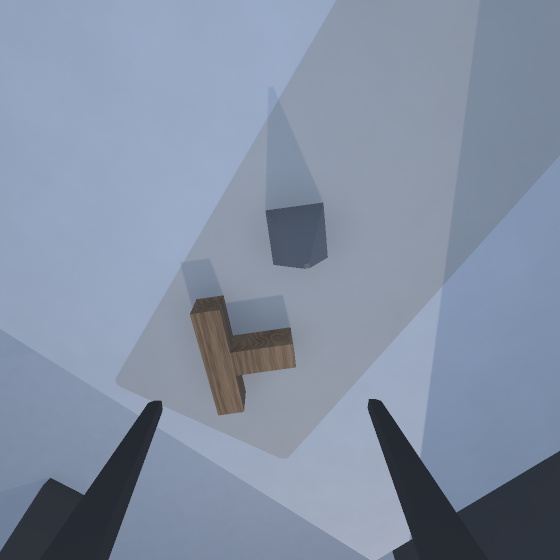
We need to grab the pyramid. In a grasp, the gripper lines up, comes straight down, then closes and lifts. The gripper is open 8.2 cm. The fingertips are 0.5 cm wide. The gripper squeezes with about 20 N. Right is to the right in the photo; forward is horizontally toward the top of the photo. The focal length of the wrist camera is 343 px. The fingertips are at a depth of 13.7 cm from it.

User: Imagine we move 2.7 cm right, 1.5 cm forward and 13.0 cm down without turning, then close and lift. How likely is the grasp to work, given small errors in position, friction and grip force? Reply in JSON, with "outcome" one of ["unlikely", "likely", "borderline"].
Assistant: {"outcome": "likely"}

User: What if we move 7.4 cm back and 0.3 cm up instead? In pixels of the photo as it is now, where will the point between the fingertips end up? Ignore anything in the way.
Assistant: (268, 532)

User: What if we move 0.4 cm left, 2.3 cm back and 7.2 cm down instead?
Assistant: (260, 349)

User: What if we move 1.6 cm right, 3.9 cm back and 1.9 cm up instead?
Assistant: (309, 514)
